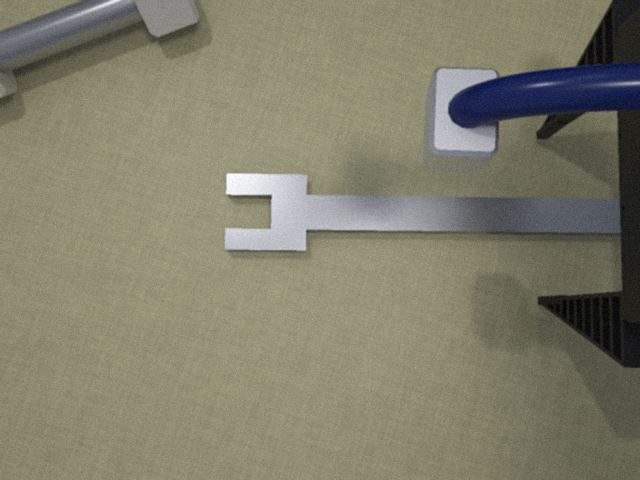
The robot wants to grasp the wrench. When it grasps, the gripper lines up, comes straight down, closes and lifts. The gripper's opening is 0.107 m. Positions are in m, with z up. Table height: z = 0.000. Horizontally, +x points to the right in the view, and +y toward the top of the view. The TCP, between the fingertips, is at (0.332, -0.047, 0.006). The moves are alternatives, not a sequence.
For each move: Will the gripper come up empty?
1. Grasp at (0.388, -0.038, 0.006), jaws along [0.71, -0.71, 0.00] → Yes.
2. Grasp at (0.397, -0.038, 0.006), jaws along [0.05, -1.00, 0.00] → Yes.
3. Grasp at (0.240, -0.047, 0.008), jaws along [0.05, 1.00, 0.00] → No.
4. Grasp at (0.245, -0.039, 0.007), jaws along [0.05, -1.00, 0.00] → No.
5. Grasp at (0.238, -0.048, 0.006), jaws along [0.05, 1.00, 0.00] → No.
